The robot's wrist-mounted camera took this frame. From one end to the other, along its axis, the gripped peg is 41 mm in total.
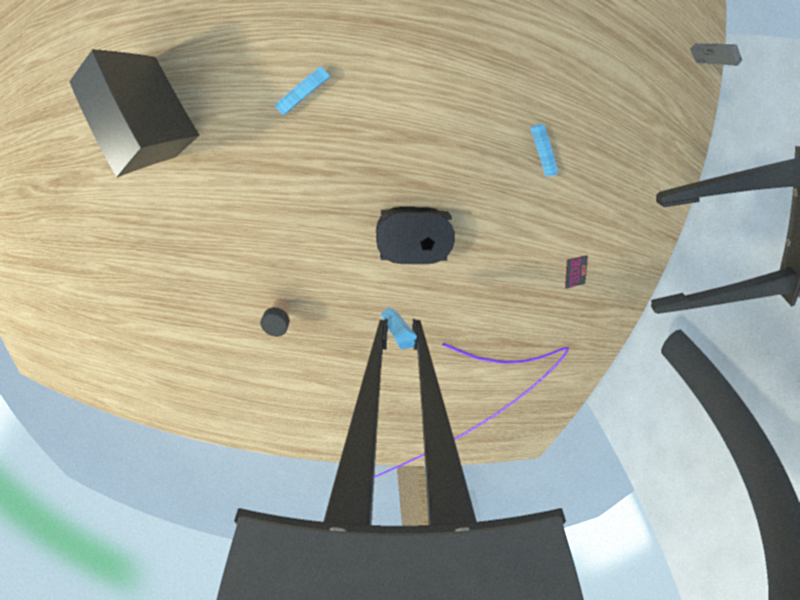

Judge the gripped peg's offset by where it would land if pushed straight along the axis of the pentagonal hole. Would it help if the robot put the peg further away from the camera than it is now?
No
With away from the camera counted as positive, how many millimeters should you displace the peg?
-23.5 mm
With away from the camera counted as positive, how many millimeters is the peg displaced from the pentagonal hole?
23.5 mm
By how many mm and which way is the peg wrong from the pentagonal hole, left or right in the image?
36.4 mm left
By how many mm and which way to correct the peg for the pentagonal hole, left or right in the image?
36.4 mm right
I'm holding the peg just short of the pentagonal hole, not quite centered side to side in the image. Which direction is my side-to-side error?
Leftward.
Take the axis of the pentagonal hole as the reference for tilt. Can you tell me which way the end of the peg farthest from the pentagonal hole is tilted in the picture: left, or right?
Right
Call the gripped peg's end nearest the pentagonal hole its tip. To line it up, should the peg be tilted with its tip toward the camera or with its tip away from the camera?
Tilt it 12° with its tip toward the camera.
